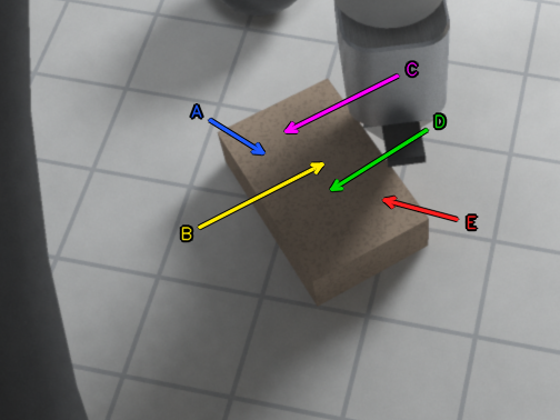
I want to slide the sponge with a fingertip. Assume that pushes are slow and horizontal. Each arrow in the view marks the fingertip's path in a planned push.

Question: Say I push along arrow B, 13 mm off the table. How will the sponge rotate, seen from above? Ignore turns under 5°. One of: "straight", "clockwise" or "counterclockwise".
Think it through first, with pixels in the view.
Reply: The push goes from (199, 227) to (321, 164).
In the view, it goes mostly right.
The center of mass is at (322, 188).
The push's line passes above the center of mass.
Pushing right, above the center of mass, turns it clockwise.
Answer: clockwise
